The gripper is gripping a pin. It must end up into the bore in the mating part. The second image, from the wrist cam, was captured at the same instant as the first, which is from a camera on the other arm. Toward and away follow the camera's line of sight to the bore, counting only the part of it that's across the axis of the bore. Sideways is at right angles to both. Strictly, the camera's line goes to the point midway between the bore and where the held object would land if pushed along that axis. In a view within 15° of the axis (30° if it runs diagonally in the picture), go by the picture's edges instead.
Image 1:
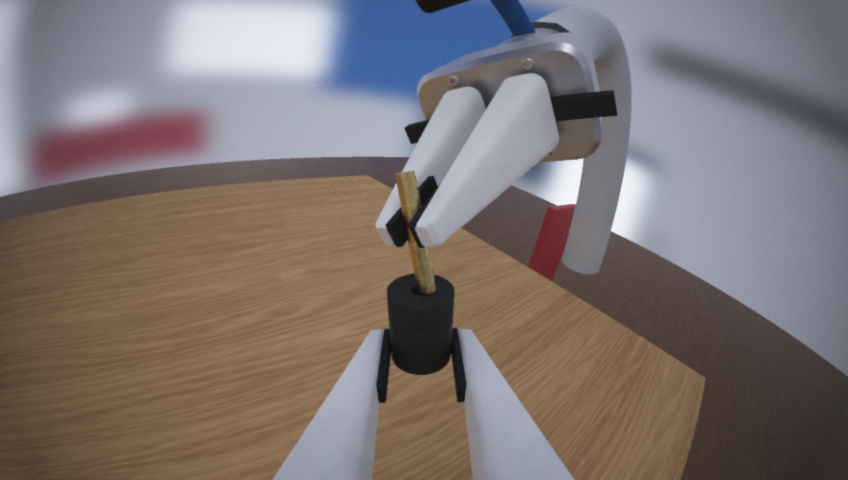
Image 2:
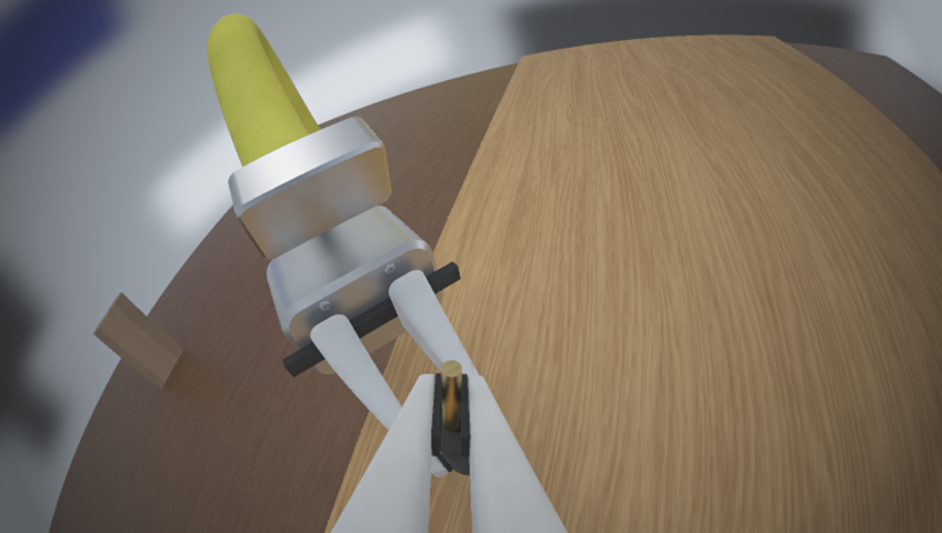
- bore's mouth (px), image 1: (420, 289)
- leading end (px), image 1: (427, 290)
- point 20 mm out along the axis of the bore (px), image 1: (420, 219)
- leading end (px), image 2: (450, 424)
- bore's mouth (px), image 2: (458, 424)
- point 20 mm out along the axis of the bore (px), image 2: (443, 392)
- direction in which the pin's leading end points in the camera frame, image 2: [-0.05, 0.77, 0.64]
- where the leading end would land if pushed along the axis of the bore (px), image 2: (451, 425)
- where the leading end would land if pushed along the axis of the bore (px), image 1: (427, 292)

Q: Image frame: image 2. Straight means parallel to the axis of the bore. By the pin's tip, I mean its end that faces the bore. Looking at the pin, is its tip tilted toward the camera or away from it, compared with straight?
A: away

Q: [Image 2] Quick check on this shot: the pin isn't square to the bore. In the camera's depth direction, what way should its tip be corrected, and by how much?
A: Toward the camera, 6°

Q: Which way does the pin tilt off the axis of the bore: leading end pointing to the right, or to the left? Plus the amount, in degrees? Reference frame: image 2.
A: left, 11°

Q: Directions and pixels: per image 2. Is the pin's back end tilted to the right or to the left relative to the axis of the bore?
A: right
